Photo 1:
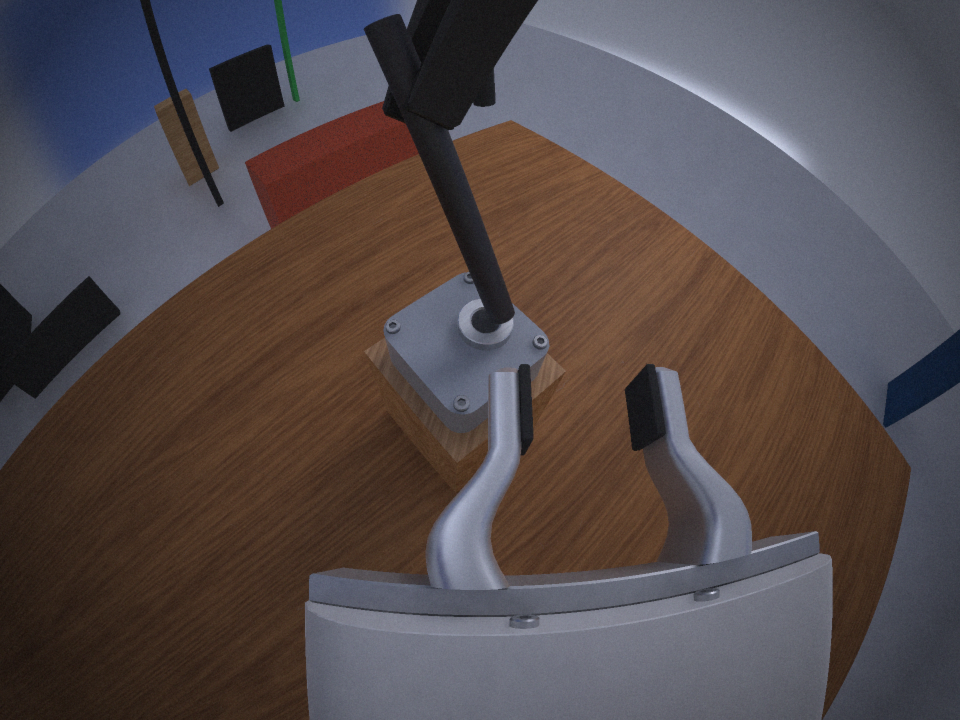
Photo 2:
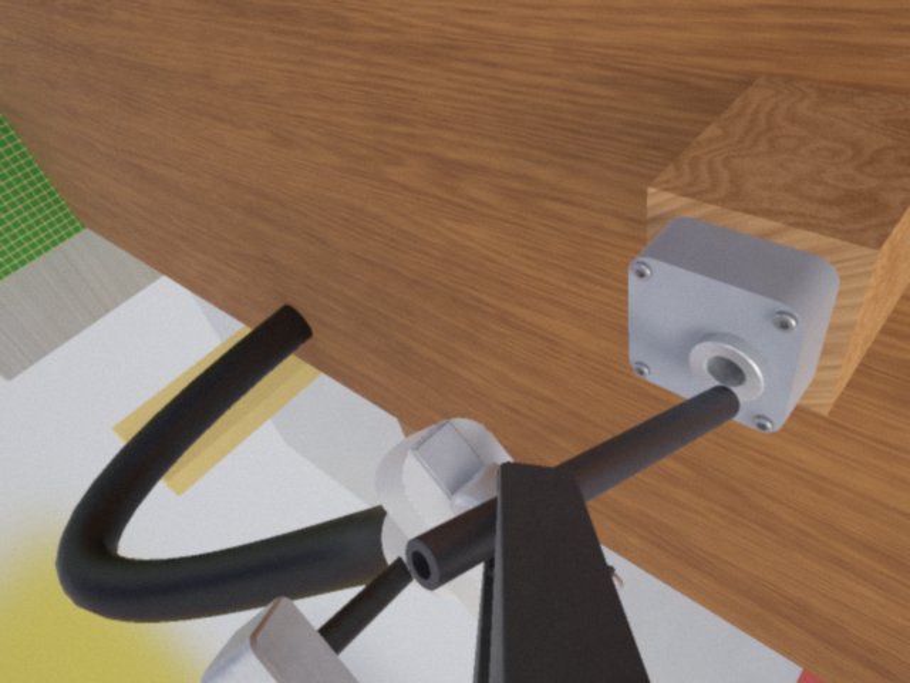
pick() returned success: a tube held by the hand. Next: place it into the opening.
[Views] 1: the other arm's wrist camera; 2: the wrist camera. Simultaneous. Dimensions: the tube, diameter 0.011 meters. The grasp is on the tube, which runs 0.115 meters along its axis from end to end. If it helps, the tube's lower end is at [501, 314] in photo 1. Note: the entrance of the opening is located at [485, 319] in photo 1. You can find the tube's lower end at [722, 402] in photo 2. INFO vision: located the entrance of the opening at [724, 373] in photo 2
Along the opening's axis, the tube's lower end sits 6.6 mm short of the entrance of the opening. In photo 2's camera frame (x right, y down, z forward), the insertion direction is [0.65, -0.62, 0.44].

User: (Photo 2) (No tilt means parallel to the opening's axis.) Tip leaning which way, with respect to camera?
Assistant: Away from the camera.
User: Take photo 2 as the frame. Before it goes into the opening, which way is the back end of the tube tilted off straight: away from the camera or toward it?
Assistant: The back end is tilted 21° toward the camera.
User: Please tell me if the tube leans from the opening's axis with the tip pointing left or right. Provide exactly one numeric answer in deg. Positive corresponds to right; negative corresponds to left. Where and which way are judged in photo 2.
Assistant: 14
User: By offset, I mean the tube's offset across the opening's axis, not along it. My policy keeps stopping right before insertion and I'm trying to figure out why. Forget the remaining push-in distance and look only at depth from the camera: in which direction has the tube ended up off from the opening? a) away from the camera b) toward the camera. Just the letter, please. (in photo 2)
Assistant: a
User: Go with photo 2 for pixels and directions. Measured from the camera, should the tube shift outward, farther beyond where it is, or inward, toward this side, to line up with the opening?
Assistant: Inward
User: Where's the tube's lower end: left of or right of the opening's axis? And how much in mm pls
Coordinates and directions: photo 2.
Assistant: Right, 5 mm
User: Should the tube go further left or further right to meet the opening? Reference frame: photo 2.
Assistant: left
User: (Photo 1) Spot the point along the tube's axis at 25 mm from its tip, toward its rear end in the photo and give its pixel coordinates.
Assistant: [482, 265]
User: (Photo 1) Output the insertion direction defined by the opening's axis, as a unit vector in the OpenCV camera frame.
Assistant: [-0.06, 0.48, 0.87]
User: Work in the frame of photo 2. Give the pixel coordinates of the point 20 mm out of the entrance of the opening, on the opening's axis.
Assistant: [691, 416]
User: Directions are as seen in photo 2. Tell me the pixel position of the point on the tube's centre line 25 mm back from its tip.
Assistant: [676, 427]
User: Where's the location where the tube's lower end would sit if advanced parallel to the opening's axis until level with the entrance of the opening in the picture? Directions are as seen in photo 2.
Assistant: [732, 388]
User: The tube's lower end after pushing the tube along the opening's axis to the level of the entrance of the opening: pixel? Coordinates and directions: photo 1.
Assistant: [499, 323]
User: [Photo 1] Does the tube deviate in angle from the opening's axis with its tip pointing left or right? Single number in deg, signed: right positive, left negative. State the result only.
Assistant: 23
